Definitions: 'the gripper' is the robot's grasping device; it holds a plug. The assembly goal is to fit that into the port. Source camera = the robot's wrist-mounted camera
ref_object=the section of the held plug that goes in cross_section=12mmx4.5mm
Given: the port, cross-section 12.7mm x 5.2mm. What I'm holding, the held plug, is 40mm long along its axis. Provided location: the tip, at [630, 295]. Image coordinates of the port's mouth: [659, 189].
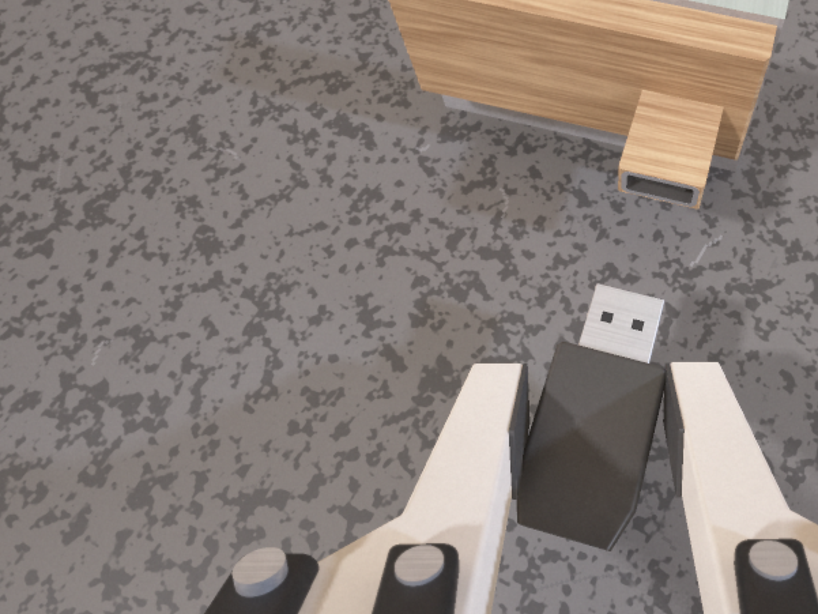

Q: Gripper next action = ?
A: It's lined up and straight, so guide it straight in.
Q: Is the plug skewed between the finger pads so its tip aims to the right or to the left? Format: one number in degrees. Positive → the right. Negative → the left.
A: 16
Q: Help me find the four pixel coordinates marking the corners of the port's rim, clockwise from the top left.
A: [627, 174], [694, 189], [690, 204], [626, 189]
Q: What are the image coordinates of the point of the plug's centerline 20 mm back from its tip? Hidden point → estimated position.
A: [599, 407]
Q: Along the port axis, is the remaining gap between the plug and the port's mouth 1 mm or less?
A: no
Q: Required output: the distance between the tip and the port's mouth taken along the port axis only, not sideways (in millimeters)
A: 22.3 mm
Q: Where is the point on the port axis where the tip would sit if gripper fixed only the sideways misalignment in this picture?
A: [630, 295]
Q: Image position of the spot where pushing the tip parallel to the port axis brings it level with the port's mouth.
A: [659, 189]
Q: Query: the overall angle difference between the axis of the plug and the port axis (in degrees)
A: 0°
